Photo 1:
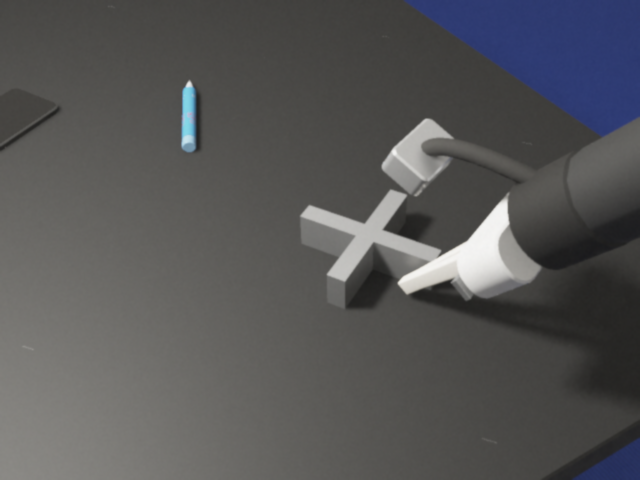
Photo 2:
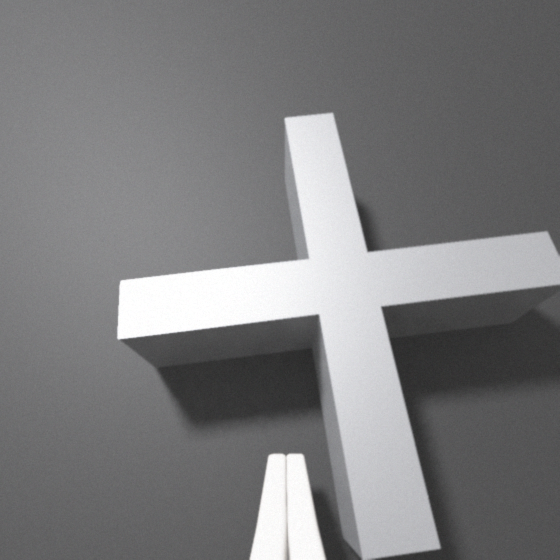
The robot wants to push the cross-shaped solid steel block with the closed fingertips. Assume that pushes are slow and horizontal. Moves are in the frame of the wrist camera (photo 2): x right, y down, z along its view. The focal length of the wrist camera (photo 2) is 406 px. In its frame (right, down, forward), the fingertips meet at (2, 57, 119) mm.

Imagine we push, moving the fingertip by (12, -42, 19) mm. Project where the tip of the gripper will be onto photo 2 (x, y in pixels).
(320, 324)

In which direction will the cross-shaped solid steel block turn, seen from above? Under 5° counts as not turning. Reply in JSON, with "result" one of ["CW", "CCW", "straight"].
{"result": "straight"}

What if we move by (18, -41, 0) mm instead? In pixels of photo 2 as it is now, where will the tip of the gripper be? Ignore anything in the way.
(349, 335)

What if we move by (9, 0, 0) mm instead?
(316, 474)
